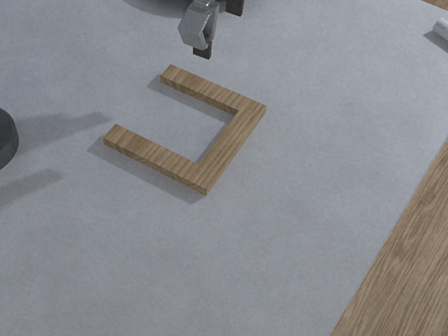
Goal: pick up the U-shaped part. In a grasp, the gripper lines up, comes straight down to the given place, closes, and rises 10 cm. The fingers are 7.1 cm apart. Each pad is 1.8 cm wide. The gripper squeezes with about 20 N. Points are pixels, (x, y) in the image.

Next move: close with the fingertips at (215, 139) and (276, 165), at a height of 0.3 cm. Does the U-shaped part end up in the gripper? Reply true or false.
true
